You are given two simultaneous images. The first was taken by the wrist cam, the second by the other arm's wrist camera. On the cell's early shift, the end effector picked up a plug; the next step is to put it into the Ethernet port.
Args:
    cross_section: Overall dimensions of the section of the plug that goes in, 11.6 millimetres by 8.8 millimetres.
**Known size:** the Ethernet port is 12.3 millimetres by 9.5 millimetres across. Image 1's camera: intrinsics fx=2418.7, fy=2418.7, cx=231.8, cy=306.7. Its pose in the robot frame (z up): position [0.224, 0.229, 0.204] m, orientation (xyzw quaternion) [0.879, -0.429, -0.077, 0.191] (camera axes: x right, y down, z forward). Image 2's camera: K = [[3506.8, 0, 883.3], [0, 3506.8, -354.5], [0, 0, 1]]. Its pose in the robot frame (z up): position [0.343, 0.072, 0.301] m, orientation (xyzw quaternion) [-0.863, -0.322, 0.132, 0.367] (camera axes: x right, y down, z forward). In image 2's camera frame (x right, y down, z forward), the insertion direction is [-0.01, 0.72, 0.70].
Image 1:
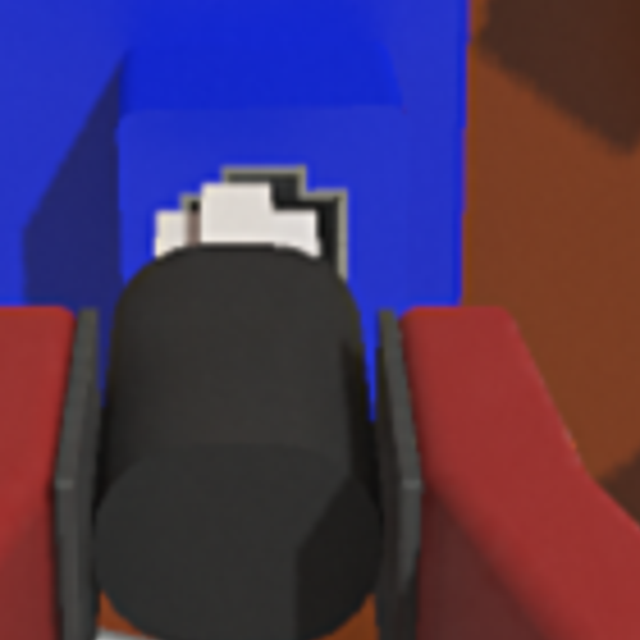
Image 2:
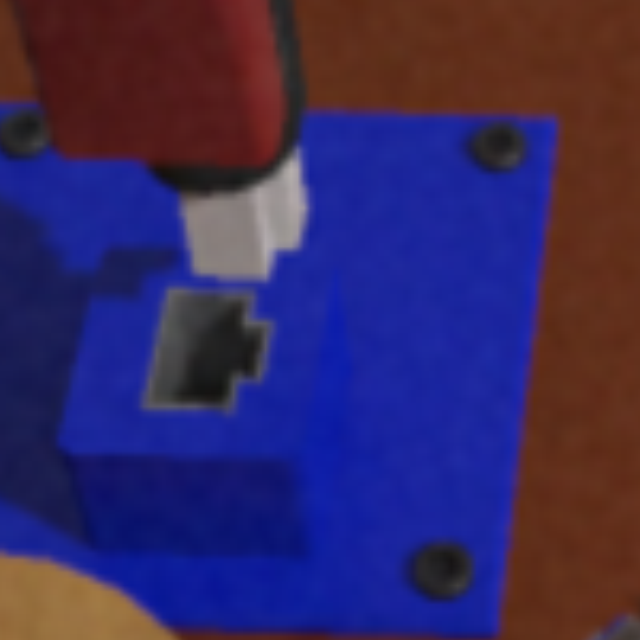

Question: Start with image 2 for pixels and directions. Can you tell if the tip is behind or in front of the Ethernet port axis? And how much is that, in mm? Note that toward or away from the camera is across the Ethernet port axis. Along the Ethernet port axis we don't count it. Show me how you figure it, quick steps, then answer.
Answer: Image 2: tip at [242, 228], Ethernet port at [199, 349]
Image 1: tip at [236, 252], Ethernet port at [264, 240]
Let g be the gap along the axis, d the offset away from image 2's camera, and s the offset to the right in image 2
s ≈ 6.1 mm
In image 2 it looks 9.8 mm out along the axis: 0.58 g + 0.81 d - 0.01 s = 9.8
In image 1 it looks -2.2 mm across the axis (right is positive): -0.97 d - 0.23 s = -2.2
Solving: g = 15.9 mm, d = 0.8 mm
Final answer: behind, 0.8 mm

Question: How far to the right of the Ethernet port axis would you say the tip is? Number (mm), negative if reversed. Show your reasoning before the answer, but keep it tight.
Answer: Tip at [242, 228], Ethernet port at [199, 349]
Gap along the axis ≈ 15.7 mm
Pushed straight in, it lands at [262, 327]
Its miss has a component of 65.9 px to the right
Scale that way ≈ 10.76 px/mm
Offset = 65.9 / 10.76 = 6.1 mm
Final answer: 6.1
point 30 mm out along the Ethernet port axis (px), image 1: [281, 400]
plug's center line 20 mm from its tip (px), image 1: [236, 364]
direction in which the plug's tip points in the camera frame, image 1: [0.00, -0.40, 0.92]
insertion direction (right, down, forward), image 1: [-0.03, -0.40, 0.91]
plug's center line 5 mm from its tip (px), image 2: [236, 194]
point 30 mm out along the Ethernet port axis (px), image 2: [156, 155]
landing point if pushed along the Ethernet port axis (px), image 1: [230, 177]

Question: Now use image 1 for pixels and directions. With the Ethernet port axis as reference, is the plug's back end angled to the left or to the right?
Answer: left

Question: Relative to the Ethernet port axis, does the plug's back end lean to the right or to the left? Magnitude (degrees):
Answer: left, 2 degrees
